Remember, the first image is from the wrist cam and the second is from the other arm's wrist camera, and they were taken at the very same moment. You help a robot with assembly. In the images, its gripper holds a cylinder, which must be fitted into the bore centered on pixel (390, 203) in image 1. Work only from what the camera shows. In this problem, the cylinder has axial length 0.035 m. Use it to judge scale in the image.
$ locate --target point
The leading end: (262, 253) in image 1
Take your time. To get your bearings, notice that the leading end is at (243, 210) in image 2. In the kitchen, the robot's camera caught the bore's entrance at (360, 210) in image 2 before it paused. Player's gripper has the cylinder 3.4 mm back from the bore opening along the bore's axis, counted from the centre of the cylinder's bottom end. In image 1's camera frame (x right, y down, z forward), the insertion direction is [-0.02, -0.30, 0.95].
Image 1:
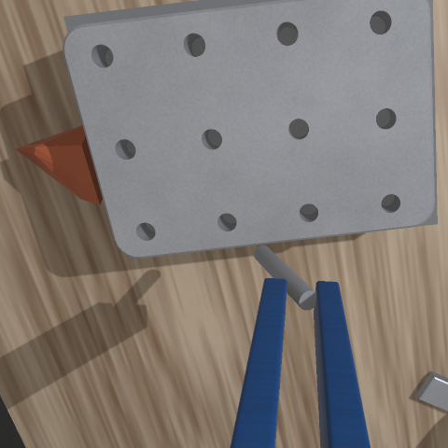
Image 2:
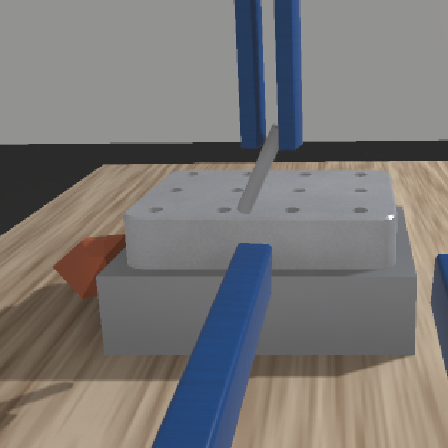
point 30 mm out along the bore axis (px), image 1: (415, 233)
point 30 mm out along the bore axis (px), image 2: (360, 133)
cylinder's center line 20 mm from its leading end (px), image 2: (264, 163)
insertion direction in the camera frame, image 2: [-0.01, 0.97, 0.25]
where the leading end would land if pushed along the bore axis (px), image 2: (244, 219)
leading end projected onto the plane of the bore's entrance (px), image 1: (263, 249)

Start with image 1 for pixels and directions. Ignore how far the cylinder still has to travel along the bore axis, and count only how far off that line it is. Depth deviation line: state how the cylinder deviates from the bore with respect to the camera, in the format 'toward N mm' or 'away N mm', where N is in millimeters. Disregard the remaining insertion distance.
away 7.6 mm

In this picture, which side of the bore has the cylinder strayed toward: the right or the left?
It has strayed toward the left.

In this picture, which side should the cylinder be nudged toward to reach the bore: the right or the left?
It should be nudged toward the right.

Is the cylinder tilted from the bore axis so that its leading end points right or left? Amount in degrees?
left, 24 deg

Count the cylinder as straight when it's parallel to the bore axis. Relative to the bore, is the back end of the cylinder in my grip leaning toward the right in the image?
Yes

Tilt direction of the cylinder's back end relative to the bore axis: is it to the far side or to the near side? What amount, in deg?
far side, 5 deg

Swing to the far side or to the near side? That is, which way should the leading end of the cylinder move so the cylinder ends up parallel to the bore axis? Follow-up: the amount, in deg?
far side, 5 deg
